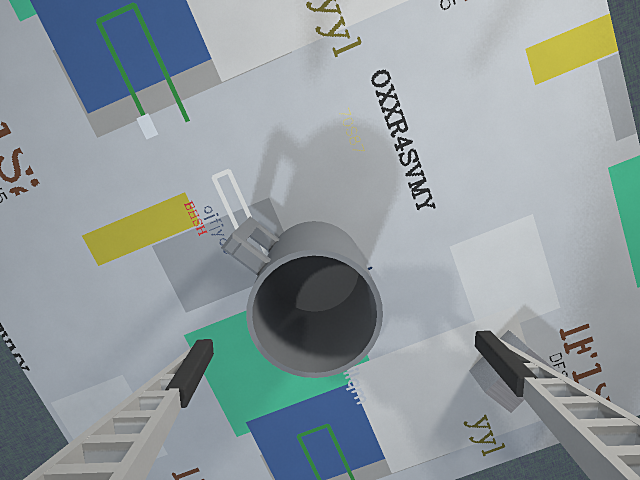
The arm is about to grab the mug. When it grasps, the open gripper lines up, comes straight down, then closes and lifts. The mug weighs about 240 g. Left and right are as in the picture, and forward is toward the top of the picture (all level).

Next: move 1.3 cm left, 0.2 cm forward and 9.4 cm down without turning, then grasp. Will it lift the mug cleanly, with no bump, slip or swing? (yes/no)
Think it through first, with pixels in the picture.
Open fingertips: (229, 274) and (394, 269)
Their height above the table: 7.6 cm
Way in: clear.
The fingers overlap it by 2.4 cm from their tips.
Width at the pads: 7.1 cm
Once gripped, the pads press on it about 30° from head-on.
Weight: about 240 g
Center of mass: (308, 280), 1.6 cm horizontally from the middle of where it's gripped
The pads can hold that.
Answer: yes

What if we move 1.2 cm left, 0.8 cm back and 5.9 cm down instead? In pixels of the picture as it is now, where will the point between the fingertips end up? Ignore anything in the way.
(314, 307)

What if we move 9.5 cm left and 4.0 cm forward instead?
(93, 246)
